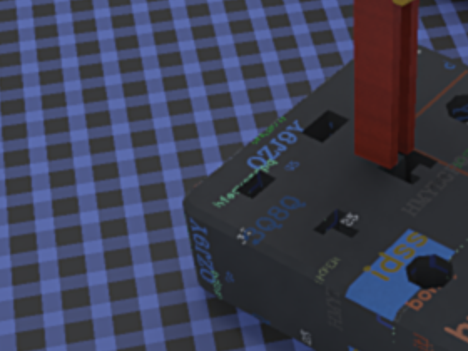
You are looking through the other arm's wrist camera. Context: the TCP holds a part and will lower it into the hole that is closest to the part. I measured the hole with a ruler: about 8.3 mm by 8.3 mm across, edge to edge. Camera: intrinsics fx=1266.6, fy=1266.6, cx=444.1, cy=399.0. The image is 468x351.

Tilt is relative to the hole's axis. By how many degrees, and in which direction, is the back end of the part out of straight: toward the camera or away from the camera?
5.6°, away from the camera
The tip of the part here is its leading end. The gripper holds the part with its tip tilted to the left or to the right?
The tip is tilted to the left.
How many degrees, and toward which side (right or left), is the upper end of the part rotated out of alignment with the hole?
2.3° to the right
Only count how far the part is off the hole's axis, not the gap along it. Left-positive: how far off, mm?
4.3 mm
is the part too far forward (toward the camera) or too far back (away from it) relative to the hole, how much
too far back, 1.2 mm
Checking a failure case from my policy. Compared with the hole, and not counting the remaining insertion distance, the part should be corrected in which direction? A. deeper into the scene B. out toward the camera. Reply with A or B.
B
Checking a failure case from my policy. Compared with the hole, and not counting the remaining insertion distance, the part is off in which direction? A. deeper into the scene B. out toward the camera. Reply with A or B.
A
